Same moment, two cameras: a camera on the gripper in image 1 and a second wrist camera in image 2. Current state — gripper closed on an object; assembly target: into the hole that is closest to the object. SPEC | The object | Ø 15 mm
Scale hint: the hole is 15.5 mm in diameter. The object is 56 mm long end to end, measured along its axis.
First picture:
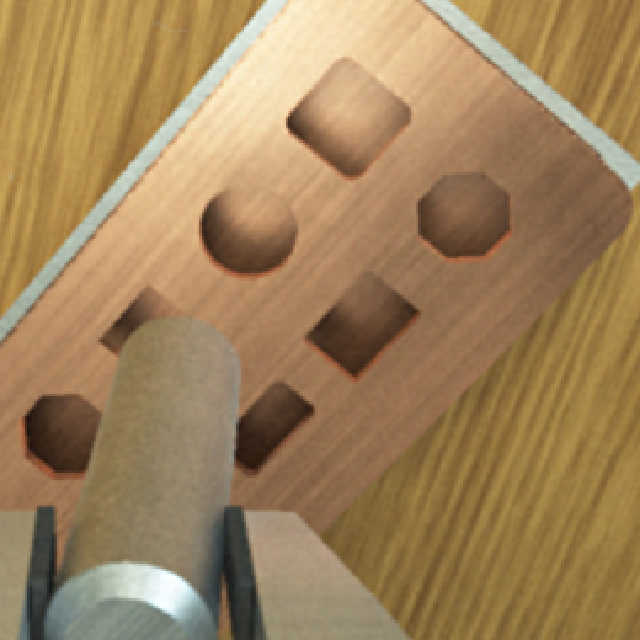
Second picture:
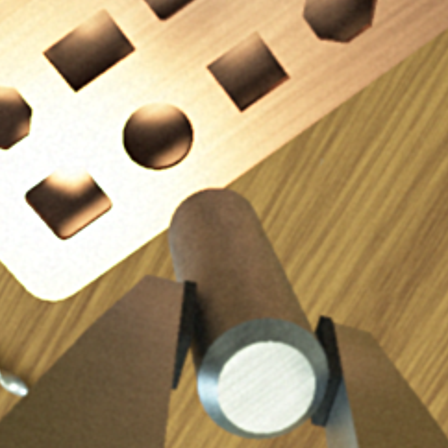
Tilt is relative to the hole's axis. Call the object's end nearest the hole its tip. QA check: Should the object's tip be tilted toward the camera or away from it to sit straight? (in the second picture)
The tip should be tilted 6° toward the camera.

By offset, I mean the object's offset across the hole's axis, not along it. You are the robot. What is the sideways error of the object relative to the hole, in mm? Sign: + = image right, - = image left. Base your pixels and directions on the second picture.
+6.0 mm

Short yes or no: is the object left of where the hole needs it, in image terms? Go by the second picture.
No

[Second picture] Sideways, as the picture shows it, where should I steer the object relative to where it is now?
Further left

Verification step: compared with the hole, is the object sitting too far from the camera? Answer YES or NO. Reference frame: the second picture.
NO

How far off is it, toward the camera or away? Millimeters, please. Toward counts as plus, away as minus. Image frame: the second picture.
+0.9 mm
